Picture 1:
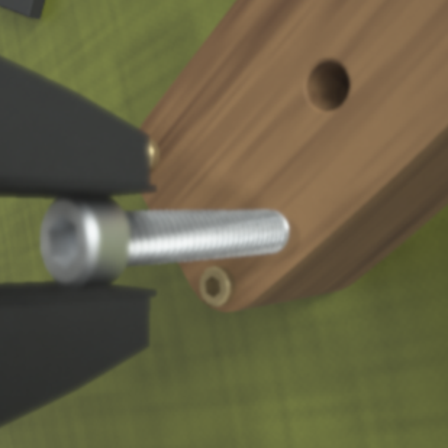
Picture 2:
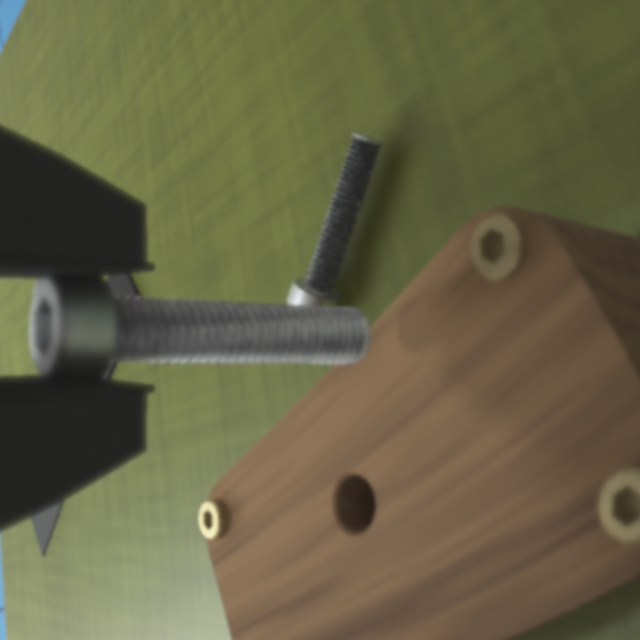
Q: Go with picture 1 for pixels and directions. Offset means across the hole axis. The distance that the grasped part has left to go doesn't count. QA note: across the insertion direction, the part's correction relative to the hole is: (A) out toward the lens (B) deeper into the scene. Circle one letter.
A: A

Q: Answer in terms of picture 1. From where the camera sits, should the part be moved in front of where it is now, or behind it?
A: in front

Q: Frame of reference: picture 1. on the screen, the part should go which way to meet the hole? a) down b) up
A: b

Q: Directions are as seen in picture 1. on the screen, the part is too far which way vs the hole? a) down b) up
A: a

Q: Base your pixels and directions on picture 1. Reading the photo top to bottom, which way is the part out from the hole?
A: Toward the bottom
